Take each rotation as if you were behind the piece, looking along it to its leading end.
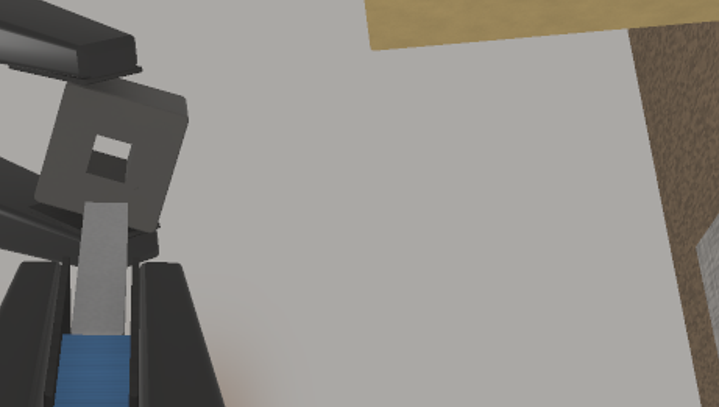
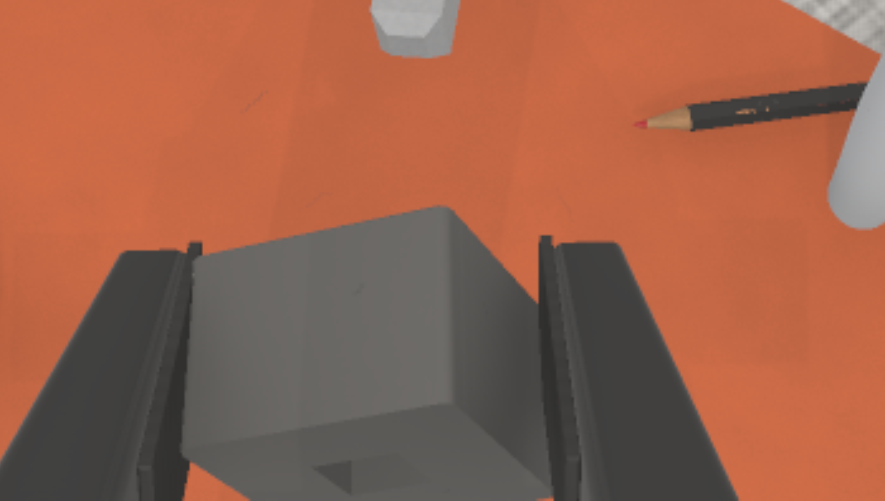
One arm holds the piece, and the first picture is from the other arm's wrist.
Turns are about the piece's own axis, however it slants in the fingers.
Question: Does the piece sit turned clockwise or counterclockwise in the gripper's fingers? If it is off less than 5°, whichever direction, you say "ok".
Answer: counterclockwise

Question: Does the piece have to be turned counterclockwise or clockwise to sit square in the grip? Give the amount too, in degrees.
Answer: clockwise, 23°
